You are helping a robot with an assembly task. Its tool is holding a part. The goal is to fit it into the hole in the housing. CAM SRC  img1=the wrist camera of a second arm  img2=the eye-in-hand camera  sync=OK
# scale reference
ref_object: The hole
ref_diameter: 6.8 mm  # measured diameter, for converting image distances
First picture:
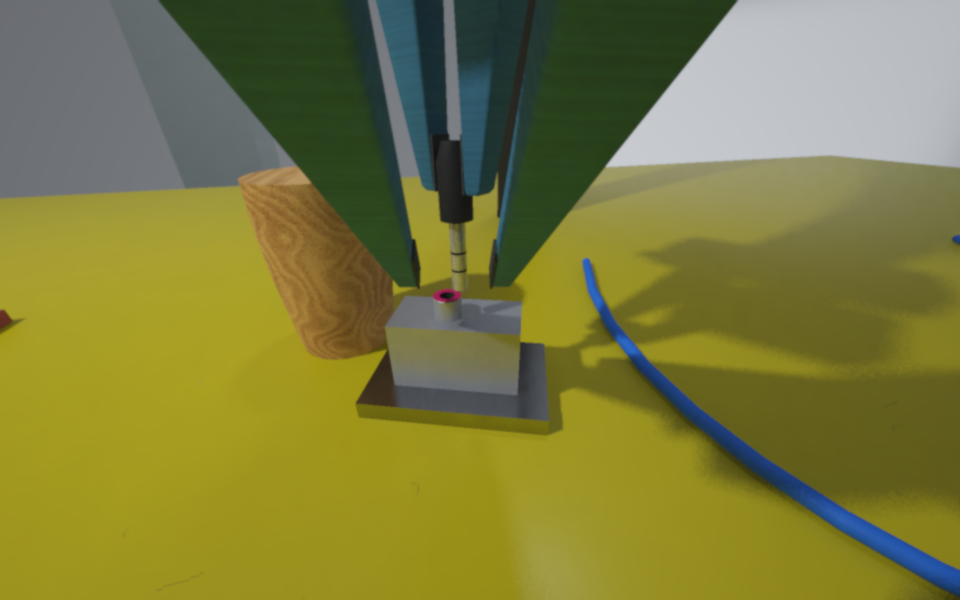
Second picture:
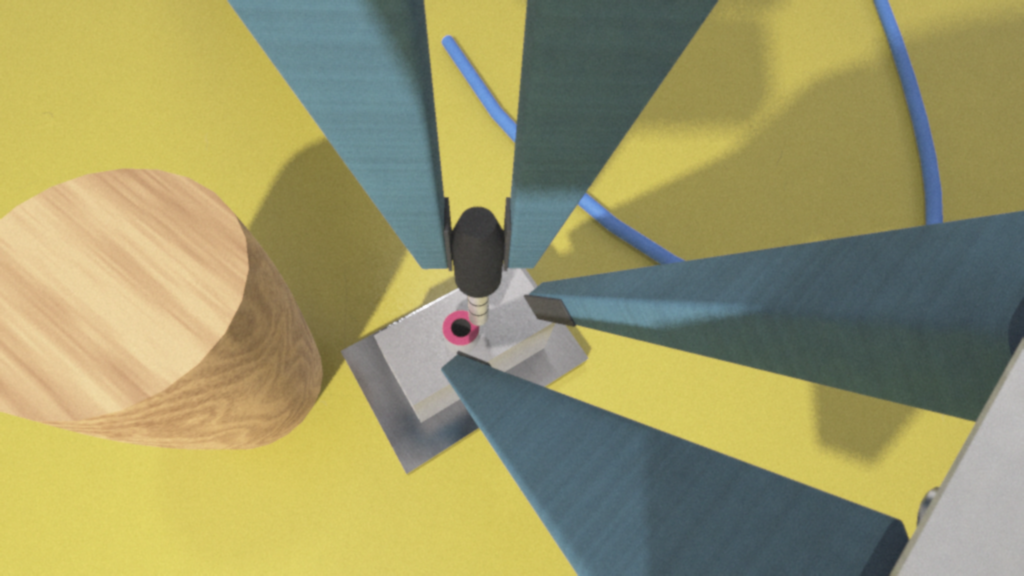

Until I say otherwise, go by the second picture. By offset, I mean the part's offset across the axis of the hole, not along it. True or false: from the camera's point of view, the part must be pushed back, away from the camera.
False

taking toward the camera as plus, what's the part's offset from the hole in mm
-2.4 mm

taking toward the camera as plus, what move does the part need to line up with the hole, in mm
+2.4 mm

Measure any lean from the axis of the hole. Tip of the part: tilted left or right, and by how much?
Right by 1.6°

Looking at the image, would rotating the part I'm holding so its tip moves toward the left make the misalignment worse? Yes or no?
No

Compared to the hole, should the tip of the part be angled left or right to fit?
Left.

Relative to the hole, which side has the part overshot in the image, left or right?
Right

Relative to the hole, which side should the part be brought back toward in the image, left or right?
Left

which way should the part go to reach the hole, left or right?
left
